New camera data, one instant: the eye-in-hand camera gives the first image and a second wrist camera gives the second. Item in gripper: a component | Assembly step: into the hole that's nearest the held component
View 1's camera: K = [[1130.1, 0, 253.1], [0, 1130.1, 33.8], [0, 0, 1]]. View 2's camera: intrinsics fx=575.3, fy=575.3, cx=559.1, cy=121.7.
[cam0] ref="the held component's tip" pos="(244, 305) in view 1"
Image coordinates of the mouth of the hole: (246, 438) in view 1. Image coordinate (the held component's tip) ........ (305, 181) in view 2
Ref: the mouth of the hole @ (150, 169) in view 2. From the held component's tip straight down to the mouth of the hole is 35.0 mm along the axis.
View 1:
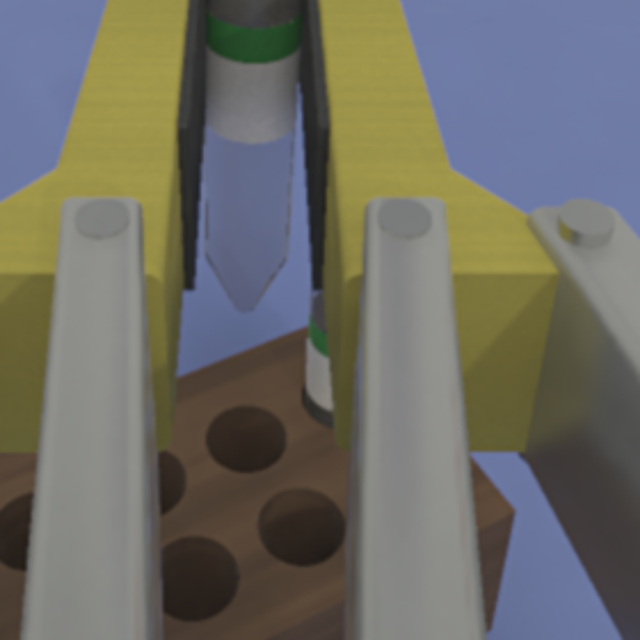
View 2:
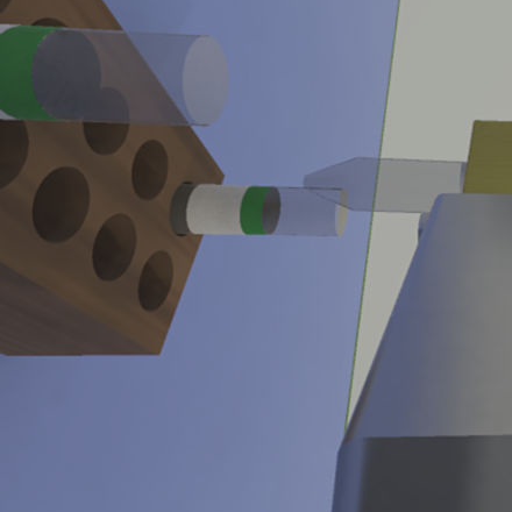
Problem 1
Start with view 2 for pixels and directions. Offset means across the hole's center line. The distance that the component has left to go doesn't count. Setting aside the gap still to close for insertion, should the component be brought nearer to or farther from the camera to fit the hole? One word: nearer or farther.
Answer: farther
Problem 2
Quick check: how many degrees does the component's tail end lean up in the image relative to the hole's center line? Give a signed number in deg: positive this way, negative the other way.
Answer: -0.6
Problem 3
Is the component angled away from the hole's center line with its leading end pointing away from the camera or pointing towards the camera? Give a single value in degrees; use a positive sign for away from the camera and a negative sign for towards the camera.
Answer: -1.2
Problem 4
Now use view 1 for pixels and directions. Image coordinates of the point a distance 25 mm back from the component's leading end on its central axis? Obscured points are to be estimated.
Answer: (248, 174)
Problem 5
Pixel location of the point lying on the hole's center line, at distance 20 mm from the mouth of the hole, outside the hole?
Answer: (246, 355)
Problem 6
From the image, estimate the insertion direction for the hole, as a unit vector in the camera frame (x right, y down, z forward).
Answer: [-0.01, 0.85, 0.53]
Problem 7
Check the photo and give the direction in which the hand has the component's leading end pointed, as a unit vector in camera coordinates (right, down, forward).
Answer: [-0.03, 0.86, 0.51]
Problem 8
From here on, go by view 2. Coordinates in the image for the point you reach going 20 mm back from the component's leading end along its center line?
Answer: (395, 185)
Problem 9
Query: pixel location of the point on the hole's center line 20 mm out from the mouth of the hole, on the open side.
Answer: (243, 172)
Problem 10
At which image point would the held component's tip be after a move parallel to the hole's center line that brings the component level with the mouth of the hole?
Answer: (140, 177)
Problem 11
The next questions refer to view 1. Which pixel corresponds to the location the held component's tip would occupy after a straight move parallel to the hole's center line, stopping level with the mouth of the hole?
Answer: (244, 457)
